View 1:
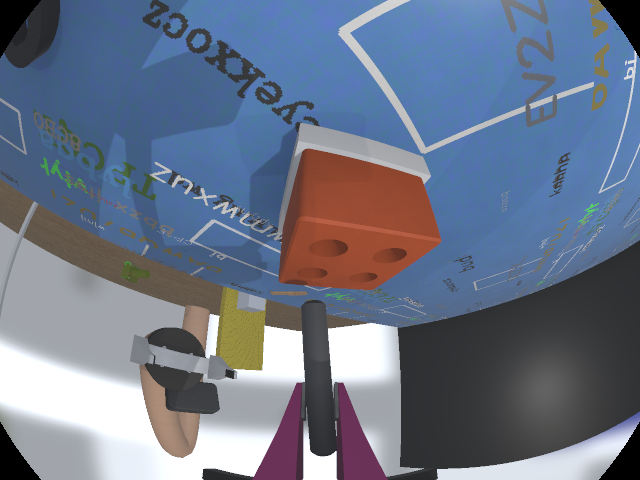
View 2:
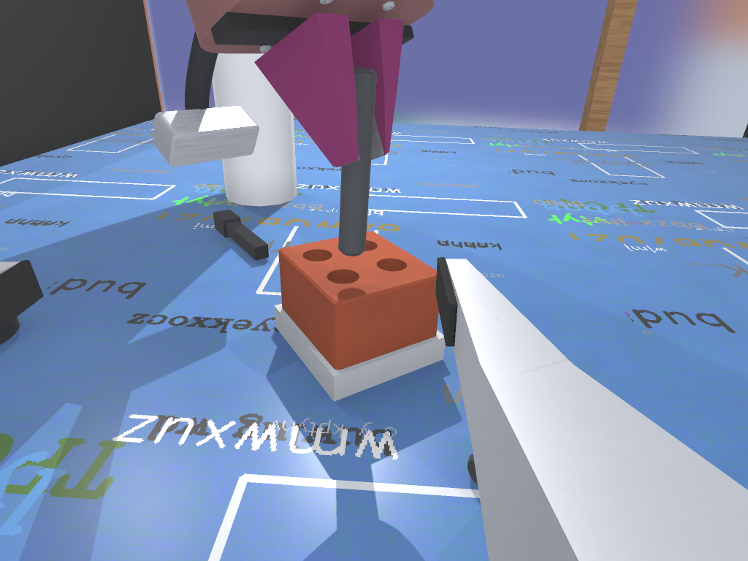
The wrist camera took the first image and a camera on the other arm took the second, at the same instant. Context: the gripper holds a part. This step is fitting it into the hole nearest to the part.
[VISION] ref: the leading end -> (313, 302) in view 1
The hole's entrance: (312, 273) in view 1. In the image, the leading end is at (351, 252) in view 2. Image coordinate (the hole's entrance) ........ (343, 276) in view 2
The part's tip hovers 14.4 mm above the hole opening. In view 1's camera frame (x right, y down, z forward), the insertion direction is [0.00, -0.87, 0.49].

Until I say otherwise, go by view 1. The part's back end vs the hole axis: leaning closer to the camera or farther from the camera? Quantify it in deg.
closer, 1°
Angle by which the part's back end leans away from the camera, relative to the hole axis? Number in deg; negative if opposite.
-1
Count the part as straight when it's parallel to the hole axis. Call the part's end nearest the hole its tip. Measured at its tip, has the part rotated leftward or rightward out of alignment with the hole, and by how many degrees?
Leftward, 4°
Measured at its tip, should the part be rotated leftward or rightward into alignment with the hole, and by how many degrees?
Rightward, 4°
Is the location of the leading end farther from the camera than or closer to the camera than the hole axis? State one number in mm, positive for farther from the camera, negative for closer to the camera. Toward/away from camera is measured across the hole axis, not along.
5.3
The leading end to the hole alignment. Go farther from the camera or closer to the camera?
closer
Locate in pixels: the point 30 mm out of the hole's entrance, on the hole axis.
(311, 330)
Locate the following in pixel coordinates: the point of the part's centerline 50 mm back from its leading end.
(319, 397)
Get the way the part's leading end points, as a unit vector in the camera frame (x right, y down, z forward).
[-0.07, -0.86, 0.50]
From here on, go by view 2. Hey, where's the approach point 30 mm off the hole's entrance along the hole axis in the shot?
(343, 219)
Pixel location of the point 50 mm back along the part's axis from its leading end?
(357, 145)
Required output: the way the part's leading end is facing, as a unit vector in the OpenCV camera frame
[-0.07, 0.91, 0.40]
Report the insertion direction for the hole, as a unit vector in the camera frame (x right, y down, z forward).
[-0.03, 0.89, 0.46]
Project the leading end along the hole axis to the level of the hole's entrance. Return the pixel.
(351, 279)
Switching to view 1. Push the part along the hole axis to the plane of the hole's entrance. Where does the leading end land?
(313, 276)
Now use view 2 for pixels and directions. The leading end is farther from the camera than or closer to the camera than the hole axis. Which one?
closer
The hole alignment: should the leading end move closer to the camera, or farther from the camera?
farther
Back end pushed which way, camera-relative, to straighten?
Toward the camera.
